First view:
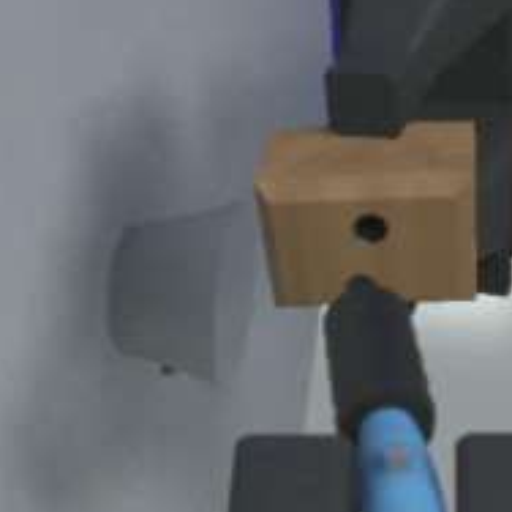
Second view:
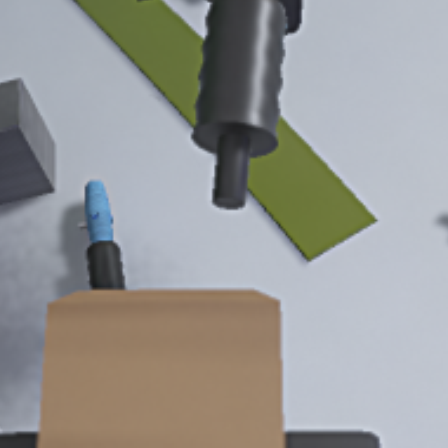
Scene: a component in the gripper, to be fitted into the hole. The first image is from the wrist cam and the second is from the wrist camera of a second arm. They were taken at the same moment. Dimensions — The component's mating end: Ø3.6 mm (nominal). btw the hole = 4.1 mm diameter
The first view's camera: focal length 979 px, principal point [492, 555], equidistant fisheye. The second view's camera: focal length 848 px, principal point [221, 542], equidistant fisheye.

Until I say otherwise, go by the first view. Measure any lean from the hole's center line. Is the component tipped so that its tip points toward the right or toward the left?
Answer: Its tip points toward the left.

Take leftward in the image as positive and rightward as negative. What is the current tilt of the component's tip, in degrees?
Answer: 9°

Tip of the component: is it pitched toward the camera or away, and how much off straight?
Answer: Away, 7°

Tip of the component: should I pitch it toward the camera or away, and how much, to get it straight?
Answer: Toward, 7°

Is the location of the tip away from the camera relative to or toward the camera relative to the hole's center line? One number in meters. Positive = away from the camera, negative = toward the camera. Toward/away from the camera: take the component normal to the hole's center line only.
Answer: -0.002

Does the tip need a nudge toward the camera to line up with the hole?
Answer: no
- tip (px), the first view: [360, 287]
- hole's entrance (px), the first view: [370, 229]
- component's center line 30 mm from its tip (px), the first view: [394, 465]
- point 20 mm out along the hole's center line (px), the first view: [356, 330]
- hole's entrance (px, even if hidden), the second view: [205, 336]
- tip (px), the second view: [228, 203]
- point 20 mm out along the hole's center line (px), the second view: [207, 169]
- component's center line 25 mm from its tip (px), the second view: [247, 11]
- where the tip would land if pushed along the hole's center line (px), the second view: [228, 335]
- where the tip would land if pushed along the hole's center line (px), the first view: [371, 213]
